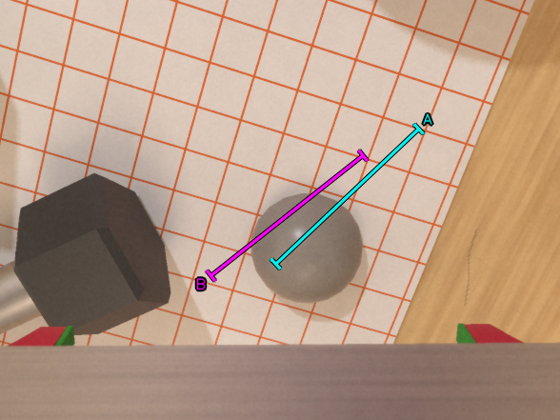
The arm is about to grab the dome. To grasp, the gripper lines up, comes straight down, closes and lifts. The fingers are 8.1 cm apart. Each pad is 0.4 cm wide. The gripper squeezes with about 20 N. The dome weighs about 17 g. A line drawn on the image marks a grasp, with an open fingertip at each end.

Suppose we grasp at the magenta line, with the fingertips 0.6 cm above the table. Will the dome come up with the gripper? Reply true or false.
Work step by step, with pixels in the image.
Open fingertips: (211, 275) and (363, 155)
Way in: clear.
The fingers overlap it by 1.2 cm from their tips.
They meet a corner or a slope.
That's too steep for friction to hold.
Answer: false
